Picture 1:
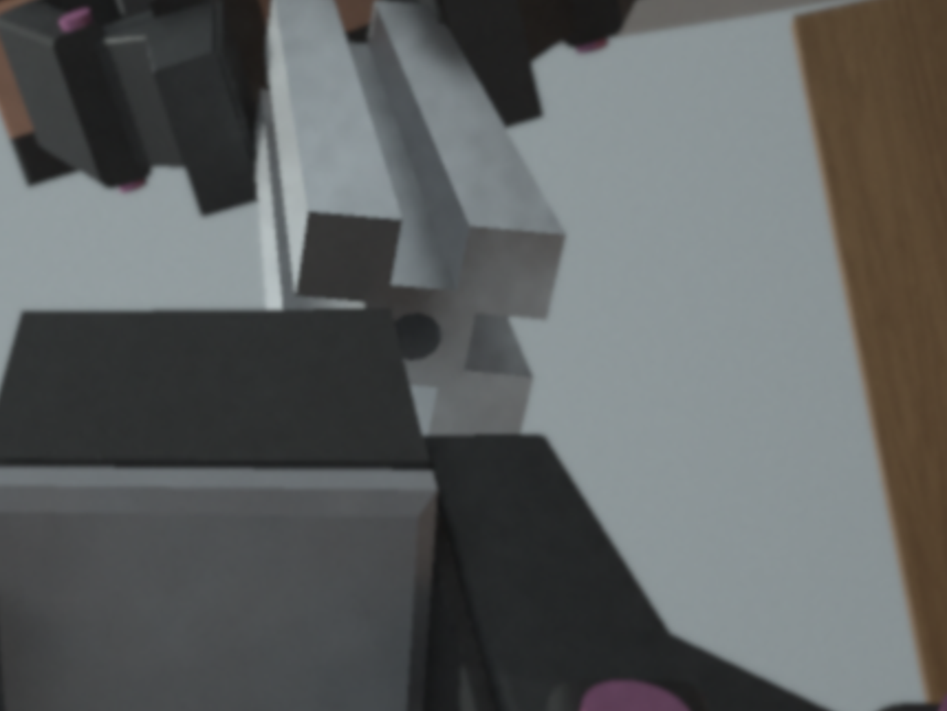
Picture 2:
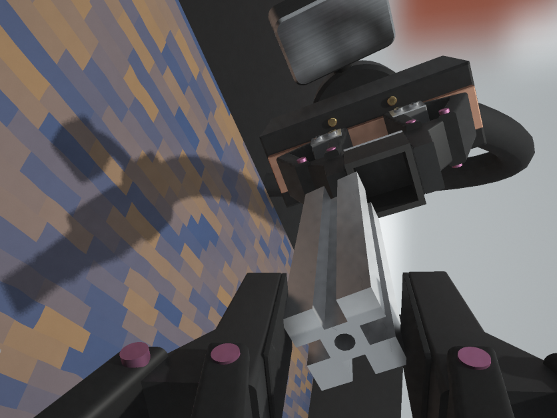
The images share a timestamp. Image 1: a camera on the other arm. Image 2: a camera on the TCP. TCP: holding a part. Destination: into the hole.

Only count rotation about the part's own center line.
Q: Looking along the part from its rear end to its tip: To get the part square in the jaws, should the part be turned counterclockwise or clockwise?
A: Clockwise
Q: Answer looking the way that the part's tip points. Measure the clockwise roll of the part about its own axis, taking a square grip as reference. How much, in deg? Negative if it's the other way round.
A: -23
